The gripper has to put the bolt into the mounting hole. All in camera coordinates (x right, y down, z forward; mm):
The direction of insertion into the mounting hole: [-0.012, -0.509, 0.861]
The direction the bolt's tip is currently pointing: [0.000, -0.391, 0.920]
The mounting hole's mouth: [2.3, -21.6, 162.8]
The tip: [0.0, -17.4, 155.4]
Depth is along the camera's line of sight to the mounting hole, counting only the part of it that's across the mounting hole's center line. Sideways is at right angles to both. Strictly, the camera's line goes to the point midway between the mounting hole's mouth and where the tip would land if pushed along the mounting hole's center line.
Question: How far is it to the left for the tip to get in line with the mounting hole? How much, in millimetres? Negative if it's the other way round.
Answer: -2.4

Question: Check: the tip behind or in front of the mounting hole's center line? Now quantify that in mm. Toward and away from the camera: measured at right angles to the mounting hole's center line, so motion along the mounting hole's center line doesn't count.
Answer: in front, 0.2 mm

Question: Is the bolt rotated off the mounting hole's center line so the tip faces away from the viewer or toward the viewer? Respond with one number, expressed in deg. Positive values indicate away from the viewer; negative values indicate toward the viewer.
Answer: +7.6

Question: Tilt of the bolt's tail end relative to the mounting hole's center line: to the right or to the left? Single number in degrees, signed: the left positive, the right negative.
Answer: +0.3
